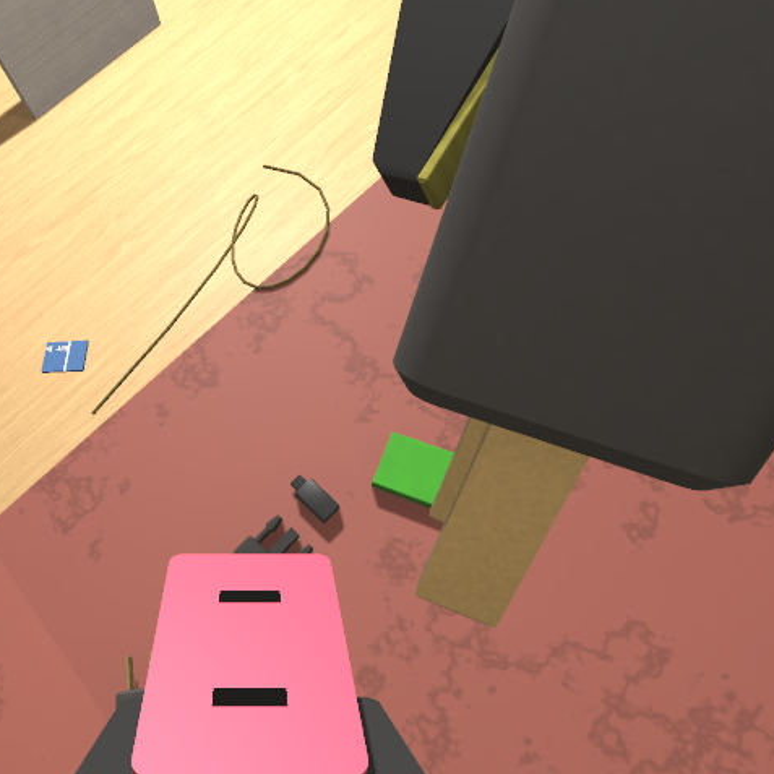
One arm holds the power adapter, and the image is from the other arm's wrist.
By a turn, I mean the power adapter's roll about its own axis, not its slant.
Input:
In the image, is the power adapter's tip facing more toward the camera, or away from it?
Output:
away
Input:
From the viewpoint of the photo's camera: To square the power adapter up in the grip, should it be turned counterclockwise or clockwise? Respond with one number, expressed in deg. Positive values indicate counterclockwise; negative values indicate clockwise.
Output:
-26
